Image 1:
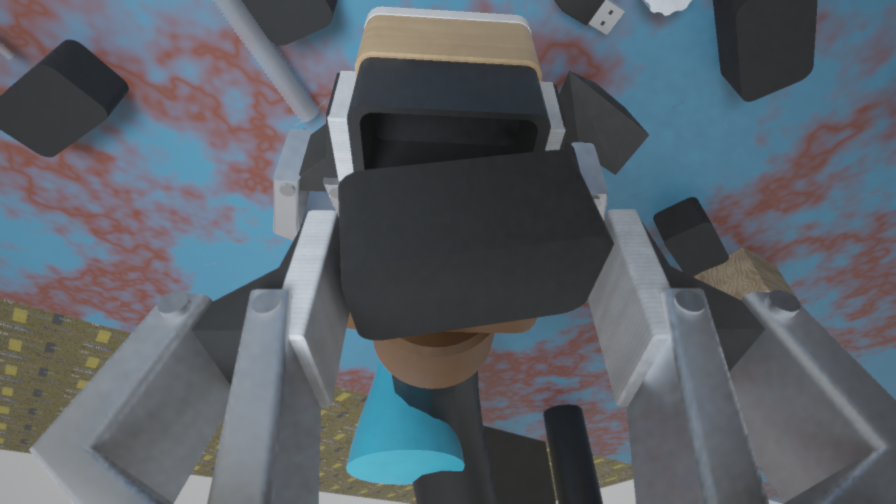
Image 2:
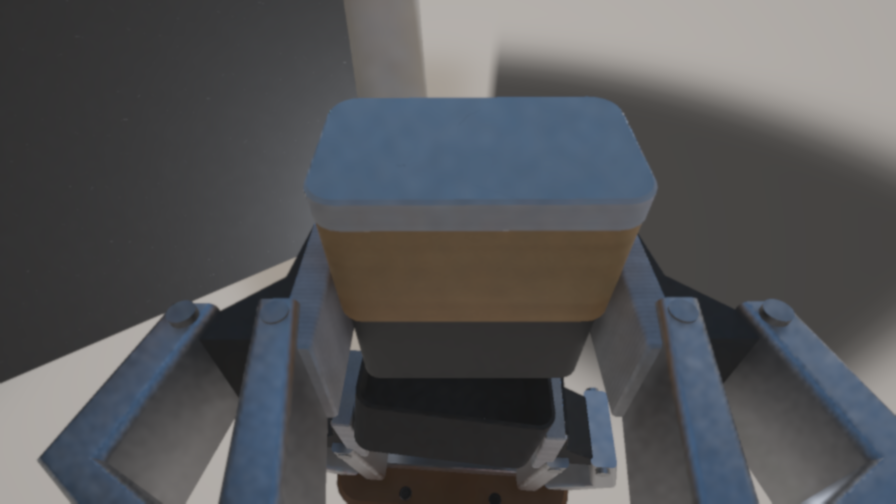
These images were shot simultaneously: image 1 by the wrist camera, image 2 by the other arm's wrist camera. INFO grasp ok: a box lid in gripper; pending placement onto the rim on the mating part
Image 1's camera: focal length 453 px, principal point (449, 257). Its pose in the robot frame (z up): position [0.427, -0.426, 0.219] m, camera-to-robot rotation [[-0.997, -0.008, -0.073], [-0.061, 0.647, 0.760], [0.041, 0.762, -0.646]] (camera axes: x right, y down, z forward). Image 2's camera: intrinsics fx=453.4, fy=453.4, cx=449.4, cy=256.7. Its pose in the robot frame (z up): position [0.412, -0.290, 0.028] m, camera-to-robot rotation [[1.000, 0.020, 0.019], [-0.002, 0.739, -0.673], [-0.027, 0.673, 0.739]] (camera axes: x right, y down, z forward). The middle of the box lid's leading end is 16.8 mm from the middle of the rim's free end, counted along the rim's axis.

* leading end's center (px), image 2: (458, 367)
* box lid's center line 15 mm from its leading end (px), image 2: (450, 395)
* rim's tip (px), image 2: (469, 328)
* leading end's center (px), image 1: (457, 206)
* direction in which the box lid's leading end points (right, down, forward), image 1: [-0.17, -0.81, 0.57]
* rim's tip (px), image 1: (447, 156)
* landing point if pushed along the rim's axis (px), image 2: (459, 334)
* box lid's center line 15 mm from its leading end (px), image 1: (470, 257)

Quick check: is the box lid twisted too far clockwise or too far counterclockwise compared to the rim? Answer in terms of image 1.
counterclockwise

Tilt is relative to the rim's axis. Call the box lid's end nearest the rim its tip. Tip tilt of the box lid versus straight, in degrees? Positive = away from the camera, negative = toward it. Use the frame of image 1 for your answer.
-5.3°
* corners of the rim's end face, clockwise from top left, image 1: (344, 104), (554, 115), (532, 199), (355, 192)

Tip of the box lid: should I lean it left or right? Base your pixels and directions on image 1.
Right.

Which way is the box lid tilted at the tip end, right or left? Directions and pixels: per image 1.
Left
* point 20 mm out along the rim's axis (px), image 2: (467, 367)

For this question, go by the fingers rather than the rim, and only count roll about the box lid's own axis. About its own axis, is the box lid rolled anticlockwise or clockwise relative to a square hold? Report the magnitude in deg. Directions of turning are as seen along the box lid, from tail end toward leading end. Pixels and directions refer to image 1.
1.2 degrees clockwise
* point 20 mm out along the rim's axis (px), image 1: (447, 210)

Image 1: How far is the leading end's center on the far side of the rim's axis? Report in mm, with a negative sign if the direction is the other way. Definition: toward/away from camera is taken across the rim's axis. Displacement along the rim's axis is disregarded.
2
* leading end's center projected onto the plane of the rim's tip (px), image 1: (456, 162)

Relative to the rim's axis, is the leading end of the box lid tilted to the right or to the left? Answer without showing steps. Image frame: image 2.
right

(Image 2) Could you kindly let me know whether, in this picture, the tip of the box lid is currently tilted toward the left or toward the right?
The tip is tilted toward the right.
